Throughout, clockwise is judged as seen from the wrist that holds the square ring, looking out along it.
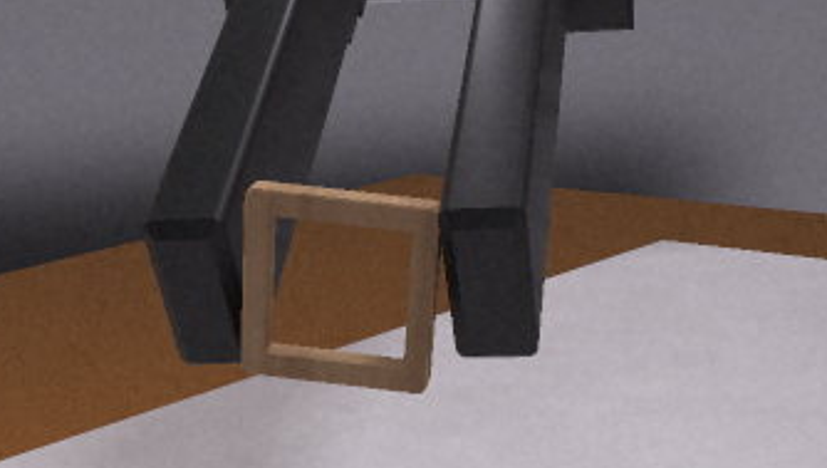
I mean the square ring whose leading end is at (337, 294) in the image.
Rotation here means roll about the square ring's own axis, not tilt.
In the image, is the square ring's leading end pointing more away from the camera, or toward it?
Toward
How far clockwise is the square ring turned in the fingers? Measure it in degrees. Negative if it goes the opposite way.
-8.8
